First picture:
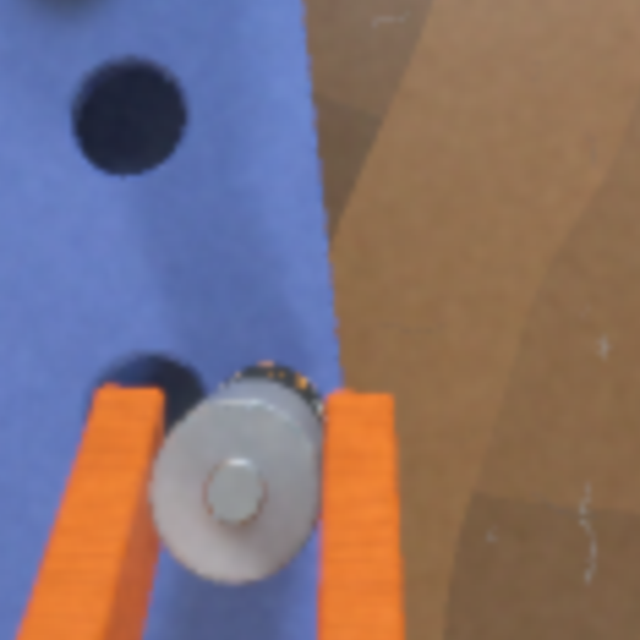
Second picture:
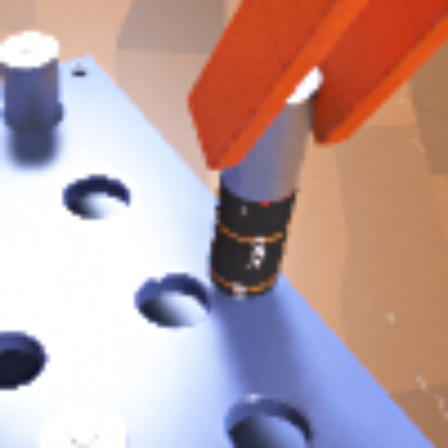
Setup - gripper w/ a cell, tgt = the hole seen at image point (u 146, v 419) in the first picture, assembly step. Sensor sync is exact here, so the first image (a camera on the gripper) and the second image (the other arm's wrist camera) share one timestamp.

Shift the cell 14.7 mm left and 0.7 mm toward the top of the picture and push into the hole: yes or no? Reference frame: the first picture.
No. Swing the cell's rear end 5° toward the top of the picture, pivoting on its tip. Then make that move, and guide it straight in.
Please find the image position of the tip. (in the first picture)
[267, 426]
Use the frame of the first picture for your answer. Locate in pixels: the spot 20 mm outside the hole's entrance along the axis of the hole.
[119, 422]
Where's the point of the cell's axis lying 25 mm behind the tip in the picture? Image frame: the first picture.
[254, 453]
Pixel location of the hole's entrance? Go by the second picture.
[172, 299]
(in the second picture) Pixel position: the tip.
[242, 272]
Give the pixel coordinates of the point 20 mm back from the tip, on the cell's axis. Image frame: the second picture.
[255, 202]
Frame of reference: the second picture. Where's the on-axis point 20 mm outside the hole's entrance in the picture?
[176, 226]
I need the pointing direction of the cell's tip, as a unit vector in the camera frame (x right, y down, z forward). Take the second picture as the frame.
[0.06, 0.64, 0.77]
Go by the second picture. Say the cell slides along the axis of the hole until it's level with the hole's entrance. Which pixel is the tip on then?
[241, 284]
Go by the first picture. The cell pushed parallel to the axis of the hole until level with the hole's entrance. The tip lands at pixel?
[269, 426]
